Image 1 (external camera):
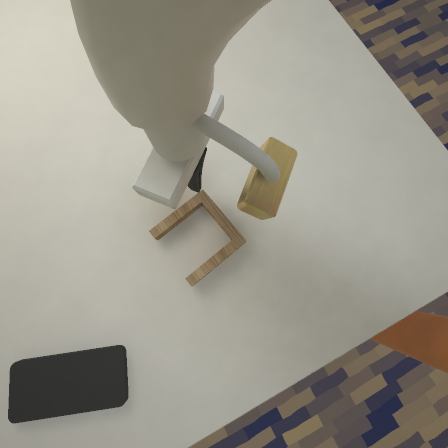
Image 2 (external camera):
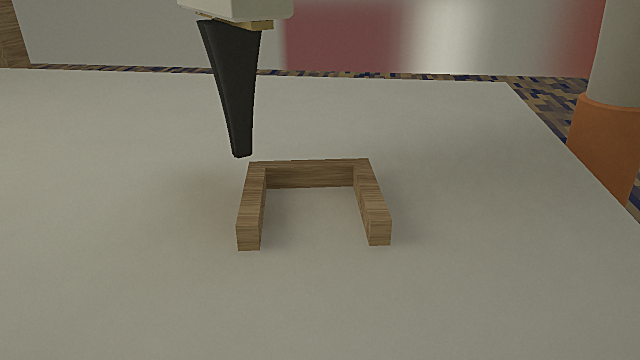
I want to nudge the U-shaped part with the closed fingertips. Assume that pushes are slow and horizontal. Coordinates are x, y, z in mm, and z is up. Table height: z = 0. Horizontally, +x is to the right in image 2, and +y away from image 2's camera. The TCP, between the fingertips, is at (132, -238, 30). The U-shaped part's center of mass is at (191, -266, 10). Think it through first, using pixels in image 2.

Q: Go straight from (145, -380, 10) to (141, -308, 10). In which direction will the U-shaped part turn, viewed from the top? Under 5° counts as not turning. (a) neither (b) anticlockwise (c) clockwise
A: Center of mass: (311, 191)
Path: (229, 283) to (242, 218)
Looking along the push, its line passes 52 mm left of the center of mass.
Pushing on the left turns it clockwise.
Answer: c
